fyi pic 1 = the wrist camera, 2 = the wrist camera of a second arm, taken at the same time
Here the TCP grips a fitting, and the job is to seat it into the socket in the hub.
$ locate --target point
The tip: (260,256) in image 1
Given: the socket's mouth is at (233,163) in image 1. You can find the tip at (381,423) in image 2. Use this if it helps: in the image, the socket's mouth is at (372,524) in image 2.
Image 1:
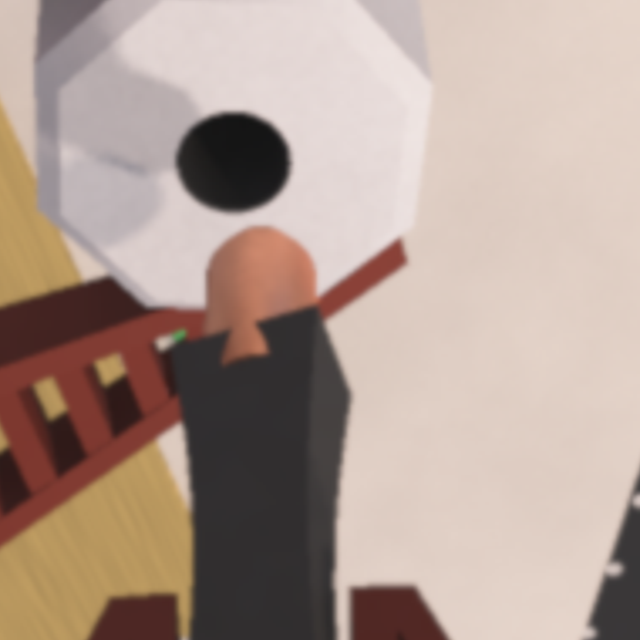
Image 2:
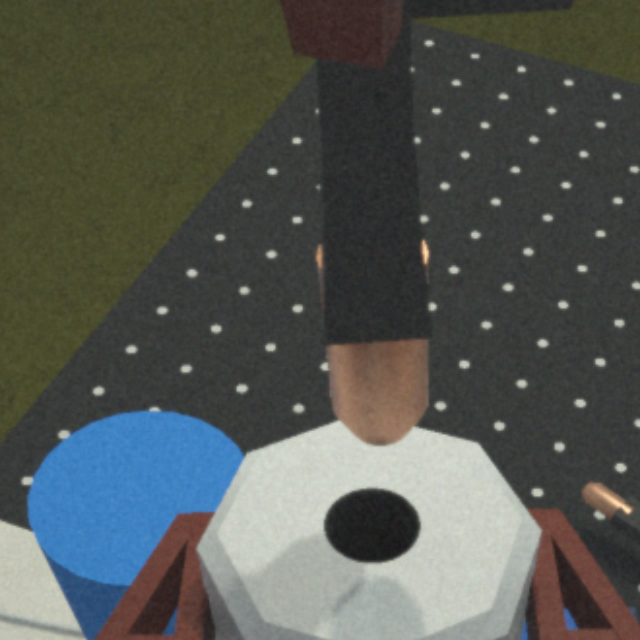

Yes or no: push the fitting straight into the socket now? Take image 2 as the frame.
No. Swing the fitting's rear end 2.4° right, pivoting on its tip. Move the fitting 0.6 mm left and 1.3 mm towards the camera. Then push it straight in.
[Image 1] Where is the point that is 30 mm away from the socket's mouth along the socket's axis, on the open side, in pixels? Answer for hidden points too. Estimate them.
(244,473)
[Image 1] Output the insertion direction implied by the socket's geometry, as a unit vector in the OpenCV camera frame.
[-0.05, -0.75, 0.66]
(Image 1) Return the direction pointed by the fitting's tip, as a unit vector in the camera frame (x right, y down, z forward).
[-0.03, -0.73, 0.68]
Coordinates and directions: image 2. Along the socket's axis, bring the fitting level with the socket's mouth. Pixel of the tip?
(380,511)
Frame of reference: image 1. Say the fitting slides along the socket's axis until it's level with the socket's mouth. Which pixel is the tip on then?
(256,166)
